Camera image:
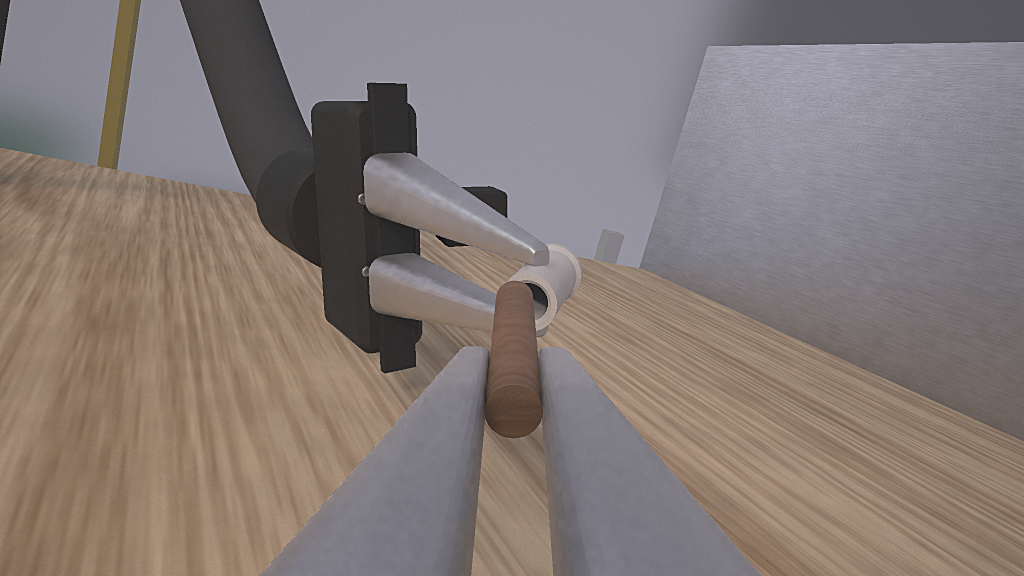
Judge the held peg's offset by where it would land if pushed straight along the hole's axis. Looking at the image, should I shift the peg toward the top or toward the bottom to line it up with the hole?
Shift it toward the bottom of the image.
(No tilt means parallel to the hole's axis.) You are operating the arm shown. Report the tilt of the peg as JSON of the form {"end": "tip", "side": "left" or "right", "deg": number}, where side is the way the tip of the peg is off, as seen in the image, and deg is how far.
{"end": "tip", "side": "left", "deg": 14}
